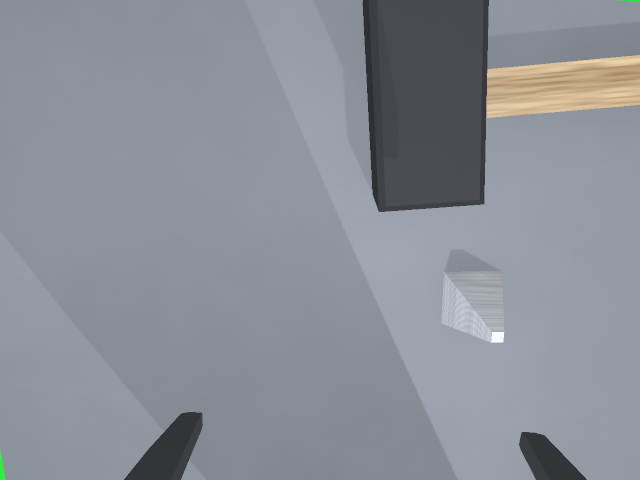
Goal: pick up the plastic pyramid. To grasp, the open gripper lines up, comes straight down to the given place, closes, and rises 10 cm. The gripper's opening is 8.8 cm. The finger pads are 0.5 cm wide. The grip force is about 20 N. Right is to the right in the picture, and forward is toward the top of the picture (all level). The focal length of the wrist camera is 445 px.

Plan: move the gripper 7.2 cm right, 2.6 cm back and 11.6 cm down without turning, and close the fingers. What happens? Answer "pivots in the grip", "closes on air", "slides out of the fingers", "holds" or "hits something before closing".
holds

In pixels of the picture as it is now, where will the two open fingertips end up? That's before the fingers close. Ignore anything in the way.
[401, 316] and [567, 325]

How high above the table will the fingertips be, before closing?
2.7 cm

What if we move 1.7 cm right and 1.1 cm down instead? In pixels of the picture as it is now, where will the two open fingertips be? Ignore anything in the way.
[268, 395] and [563, 413]

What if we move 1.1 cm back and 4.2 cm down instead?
[237, 368] and [471, 381]

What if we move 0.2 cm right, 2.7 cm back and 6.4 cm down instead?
[254, 371] and [458, 383]

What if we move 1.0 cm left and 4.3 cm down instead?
[211, 339] and [448, 353]

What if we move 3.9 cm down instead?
[232, 345] and [476, 359]
